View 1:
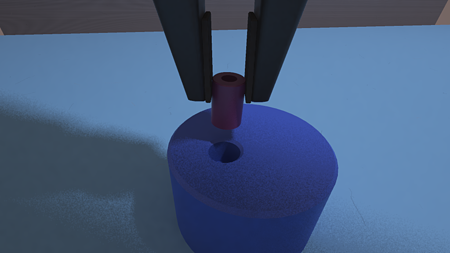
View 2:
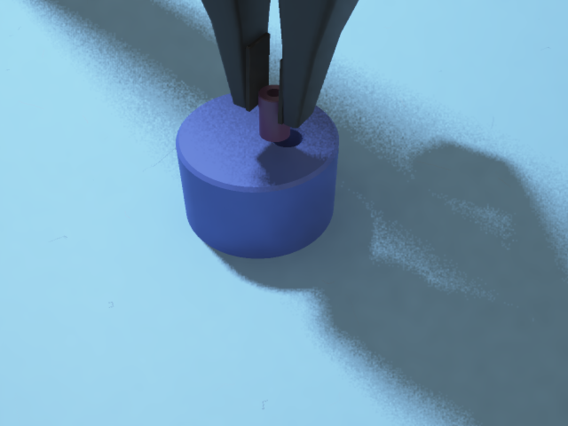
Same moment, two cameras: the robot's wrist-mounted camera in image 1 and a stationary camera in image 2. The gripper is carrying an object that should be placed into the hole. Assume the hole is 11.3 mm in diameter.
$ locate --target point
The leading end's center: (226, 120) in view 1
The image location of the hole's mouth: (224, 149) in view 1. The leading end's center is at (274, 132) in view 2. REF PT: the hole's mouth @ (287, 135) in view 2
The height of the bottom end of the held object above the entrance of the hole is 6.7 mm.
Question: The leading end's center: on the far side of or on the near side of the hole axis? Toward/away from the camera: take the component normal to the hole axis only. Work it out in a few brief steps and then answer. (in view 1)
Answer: View 1: leading end at (226, 120), hole at (224, 149)
View 2: leading end at (274, 132), hole at (287, 135)
Let g be the gap along the axis, d the offset away from view 1's camera, and s the offset to the right in view 1
s ≈ 0.1 mm
In view 1 it looks 10.4 mm out along the axis: 0.76 g + 0.65 d = 10.4
In view 2 it looks 1.0 mm out along the axis: 0.79 g - 0.52 d + 0.32 s = 1.0
Solving: g = 6.6 mm, d = 8.2 mm
Answer: Far side
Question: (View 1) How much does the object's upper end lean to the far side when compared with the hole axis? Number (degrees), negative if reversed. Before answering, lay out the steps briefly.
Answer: Leading end at (226, 120)
10 mm back along its center line: (227, 96)
If it were straight, that would be at (227, 95)
The difference has a component of 0.4 px to the near side
At about 1.35 px/mm, that's 0.4 / 1.35 = 0.3 mm
Its upper end leans asin(0.3 / 10) = 2° that way, so its leading end points to the far side
Answer: -2
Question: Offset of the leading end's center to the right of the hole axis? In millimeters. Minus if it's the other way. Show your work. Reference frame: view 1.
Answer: Leading end at (226, 120), hole at (224, 149)
Gap along the axis ≈ 6.7 mm
Pushed straight in, it lands at (225, 135)
Its miss has a component of 0.3 px right
Scale that way ≈ 2.75 px/mm
Offset = 0.3 / 2.75 = 0.1 mm
Answer: +0.1
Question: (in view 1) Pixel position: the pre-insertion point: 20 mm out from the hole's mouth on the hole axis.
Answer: (226, 97)
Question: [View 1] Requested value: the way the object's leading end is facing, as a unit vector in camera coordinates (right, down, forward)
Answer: [-0.06, 0.80, 0.60]
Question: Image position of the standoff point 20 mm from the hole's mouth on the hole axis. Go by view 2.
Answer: (287, 89)
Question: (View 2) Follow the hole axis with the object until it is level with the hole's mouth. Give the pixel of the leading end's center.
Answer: (274, 147)
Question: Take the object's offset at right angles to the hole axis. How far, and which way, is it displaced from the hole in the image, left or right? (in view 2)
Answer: 4.5 mm left
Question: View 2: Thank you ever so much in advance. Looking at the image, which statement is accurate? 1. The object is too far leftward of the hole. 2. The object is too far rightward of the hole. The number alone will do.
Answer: 1
